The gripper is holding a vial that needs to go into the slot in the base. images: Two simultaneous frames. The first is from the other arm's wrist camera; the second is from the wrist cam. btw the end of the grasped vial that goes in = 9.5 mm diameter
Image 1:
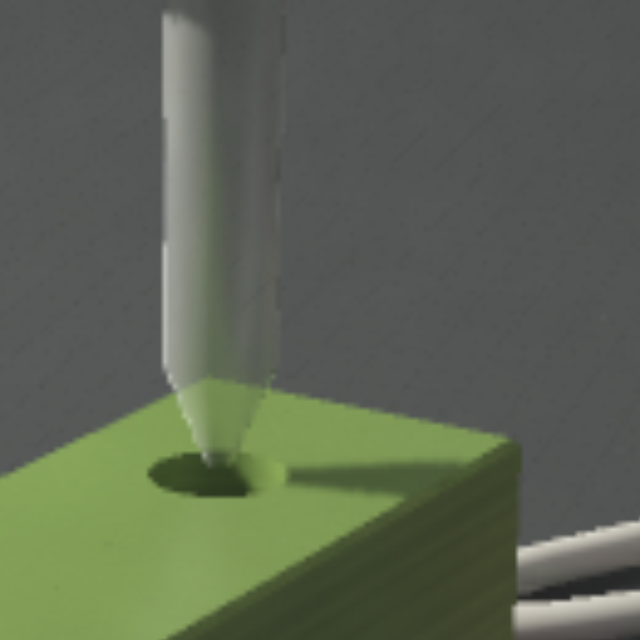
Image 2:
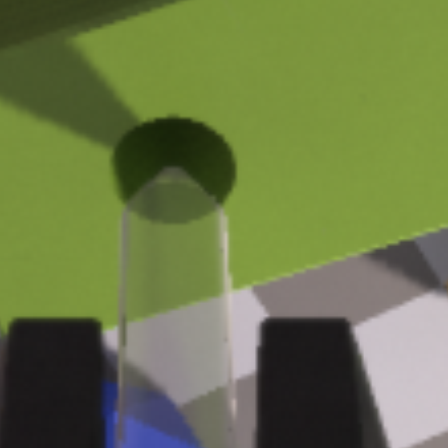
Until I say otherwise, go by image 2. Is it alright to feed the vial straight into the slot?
Yes. It's lined up and straight, so push it straight in.
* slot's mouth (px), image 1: [218, 473]
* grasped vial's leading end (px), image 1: [218, 461]
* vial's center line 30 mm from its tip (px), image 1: [223, 113]
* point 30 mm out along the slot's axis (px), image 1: [219, 125]
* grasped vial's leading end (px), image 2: [172, 177]
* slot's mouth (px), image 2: [172, 171]
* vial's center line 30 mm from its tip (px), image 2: [175, 368]
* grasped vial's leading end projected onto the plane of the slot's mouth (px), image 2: [172, 170]
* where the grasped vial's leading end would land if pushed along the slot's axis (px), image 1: [218, 474]
